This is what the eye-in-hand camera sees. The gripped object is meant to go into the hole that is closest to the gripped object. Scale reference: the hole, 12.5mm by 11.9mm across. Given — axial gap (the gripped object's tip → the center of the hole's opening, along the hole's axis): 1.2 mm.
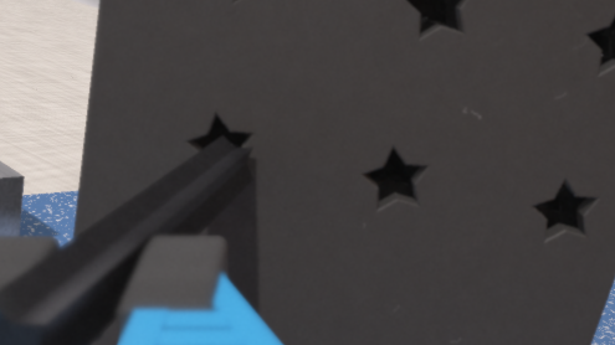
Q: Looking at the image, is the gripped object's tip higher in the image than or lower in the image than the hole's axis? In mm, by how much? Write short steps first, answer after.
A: Tip at [231, 162], hole at [221, 148]
Gap along the axis ≈ 1.2 mm
Pushed straight in, it lands at [231, 160]
Its miss has a component of 11.8 px down in the image
Scale that way ≈ 5.15 px/mm
Offset = 11.8 / 5.15 = 2.3 mm
Answer: 2.3 mm lower

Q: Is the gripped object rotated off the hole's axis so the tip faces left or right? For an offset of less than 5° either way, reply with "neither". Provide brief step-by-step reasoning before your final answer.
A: Tip at [231, 162]
50 mm back along its center line: [130, 246]
If it were straight, that would be at [208, 262]
The difference has a component of 78.7 px left
At about 7.77 px/mm, that's 78.7 / 7.77 = 10.1 mm
Its rear end leans asin(10.1 / 50) = 12° that way, so its tip points right
Answer: right

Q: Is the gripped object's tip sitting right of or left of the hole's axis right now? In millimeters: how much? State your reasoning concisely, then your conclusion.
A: Tip at [231, 162], hole at [221, 148]
Gap along the axis ≈ 1.2 mm
Pushed straight in, it lands at [231, 160]
Its miss has a component of 10.2 px right
Scale that way ≈ 5.3 px/mm
Offset = 10.2 / 5.3 = 1.9 mm
Answer: 1.9 mm right

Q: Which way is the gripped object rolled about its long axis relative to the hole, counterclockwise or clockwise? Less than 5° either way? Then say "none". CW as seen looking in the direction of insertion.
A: counterclockwise

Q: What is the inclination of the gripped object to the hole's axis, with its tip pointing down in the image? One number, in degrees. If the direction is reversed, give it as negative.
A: 2

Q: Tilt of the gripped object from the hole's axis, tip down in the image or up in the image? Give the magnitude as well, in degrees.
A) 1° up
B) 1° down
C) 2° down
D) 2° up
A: C

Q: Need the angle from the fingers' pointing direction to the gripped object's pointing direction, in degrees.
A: 12

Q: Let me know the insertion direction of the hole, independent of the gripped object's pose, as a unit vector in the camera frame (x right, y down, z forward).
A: [0.00, -0.34, 0.94]
